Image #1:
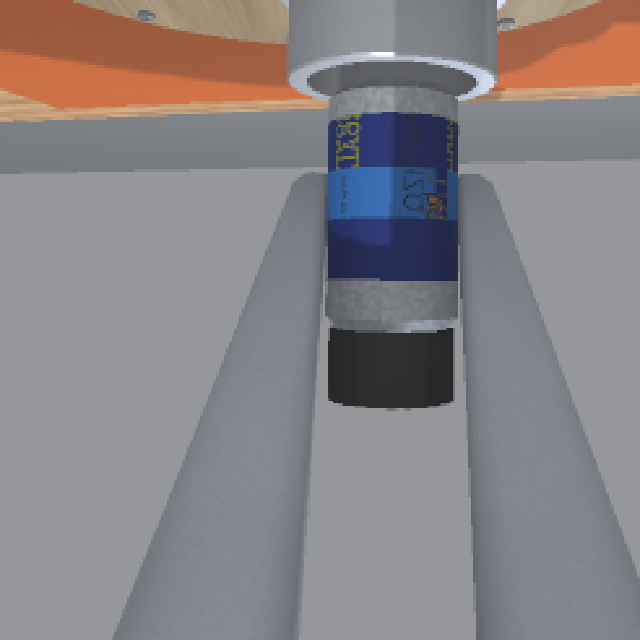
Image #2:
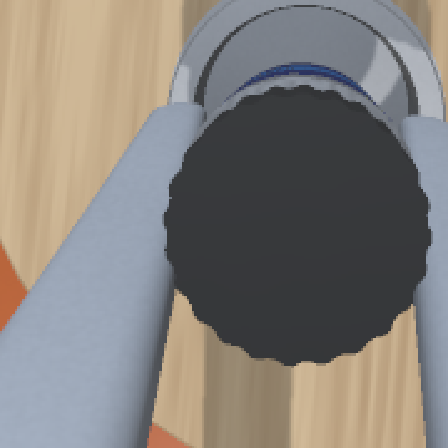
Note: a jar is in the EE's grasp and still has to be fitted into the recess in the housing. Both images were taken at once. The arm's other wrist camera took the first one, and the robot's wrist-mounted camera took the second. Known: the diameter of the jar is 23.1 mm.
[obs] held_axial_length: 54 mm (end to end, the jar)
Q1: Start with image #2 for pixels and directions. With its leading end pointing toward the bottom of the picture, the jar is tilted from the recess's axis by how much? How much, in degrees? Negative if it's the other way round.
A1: 0.1
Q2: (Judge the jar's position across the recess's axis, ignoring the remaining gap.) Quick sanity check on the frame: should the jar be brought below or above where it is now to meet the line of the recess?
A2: Above
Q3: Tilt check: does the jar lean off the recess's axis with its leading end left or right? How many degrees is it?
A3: 0.0°
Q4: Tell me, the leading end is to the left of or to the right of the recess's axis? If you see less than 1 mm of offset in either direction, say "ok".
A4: ok
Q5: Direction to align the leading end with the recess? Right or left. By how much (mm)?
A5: 0.5 mm right
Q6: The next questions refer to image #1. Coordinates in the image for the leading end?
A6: (393, 91)
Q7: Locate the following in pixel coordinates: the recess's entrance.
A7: (392, 84)
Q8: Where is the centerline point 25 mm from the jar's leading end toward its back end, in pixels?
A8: (392, 230)
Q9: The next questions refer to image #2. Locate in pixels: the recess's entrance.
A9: (305, 119)
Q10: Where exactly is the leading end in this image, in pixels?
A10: (301, 147)
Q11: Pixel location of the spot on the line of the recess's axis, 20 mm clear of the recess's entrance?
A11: (304, 135)
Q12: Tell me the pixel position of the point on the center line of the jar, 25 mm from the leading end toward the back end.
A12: (299, 175)
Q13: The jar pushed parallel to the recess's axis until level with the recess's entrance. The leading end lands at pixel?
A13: (301, 145)
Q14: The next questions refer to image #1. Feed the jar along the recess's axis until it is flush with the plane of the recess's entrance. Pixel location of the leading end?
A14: (393, 79)
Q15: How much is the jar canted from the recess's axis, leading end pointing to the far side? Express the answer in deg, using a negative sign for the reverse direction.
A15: -0.1
